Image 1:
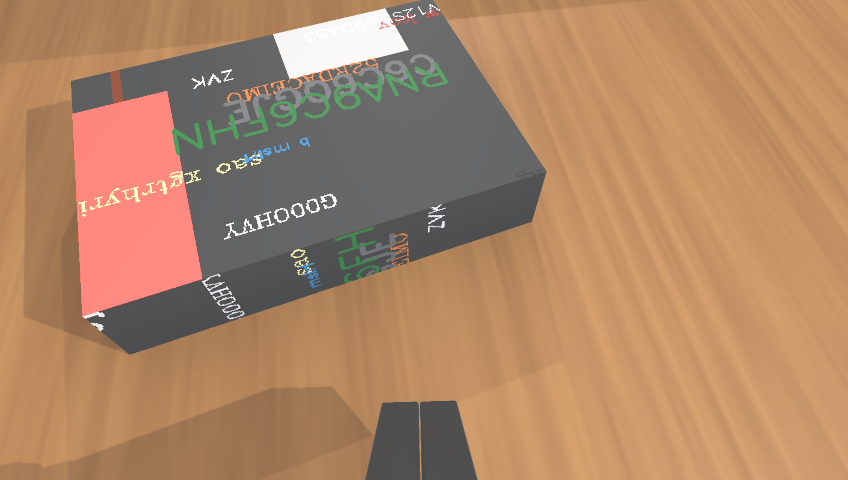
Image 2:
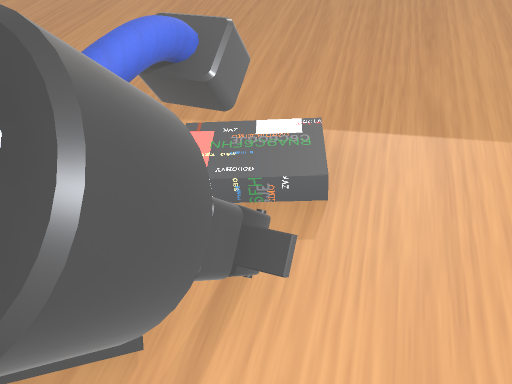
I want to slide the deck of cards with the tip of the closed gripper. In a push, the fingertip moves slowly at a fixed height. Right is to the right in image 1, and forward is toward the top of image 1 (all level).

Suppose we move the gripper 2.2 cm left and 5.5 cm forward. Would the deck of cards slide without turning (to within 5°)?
Yes.
